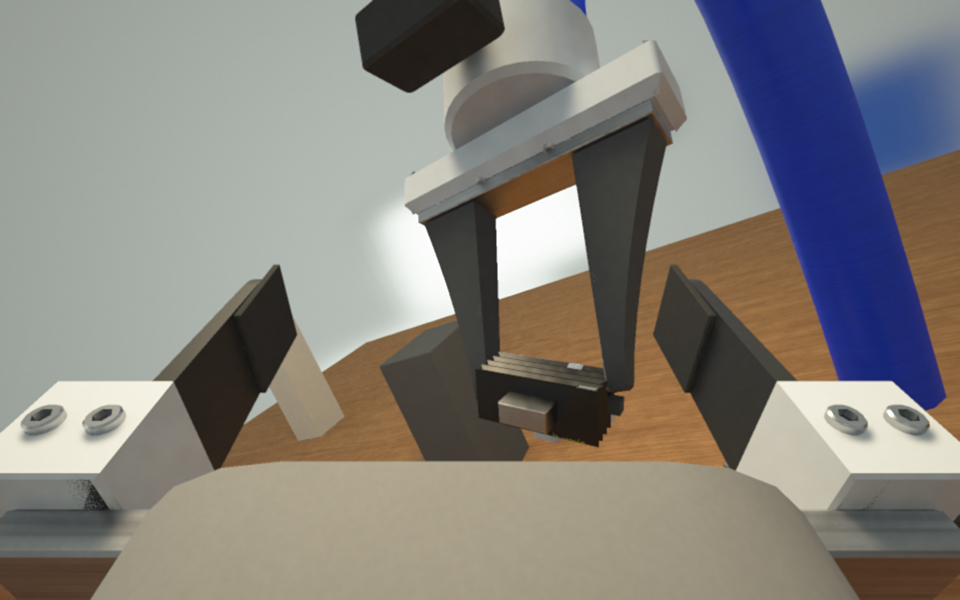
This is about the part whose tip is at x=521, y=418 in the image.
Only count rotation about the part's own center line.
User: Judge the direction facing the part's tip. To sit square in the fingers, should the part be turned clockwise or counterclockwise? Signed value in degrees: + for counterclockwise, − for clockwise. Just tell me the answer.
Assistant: 19
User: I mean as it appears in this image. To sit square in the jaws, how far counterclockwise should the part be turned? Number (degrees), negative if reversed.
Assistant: 19
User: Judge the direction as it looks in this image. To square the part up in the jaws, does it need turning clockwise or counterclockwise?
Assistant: Counterclockwise
